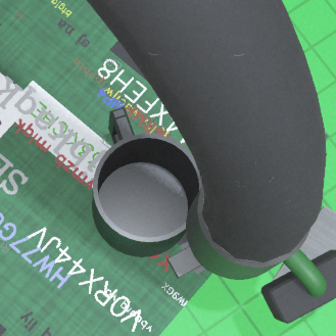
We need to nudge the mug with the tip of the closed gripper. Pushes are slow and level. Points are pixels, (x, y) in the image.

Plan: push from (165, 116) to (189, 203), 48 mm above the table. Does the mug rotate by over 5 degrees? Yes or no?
Yes
